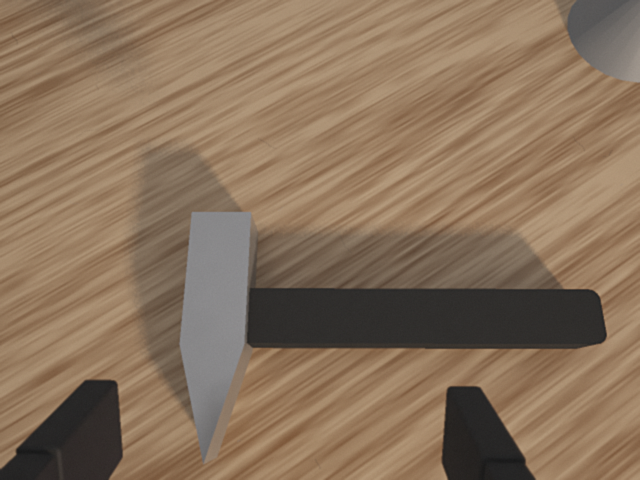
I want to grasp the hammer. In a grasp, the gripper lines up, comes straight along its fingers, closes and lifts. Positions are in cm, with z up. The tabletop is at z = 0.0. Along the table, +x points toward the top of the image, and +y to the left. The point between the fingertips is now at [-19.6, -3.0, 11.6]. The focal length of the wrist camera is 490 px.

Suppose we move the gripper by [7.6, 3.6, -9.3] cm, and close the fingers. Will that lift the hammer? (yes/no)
yes

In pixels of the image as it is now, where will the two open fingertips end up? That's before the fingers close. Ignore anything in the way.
[140, 250] and [312, 253]

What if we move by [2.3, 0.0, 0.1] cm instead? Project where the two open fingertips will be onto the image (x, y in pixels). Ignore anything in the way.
[130, 332] and [437, 337]

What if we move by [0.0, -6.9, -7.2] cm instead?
[359, 414] and [570, 418]
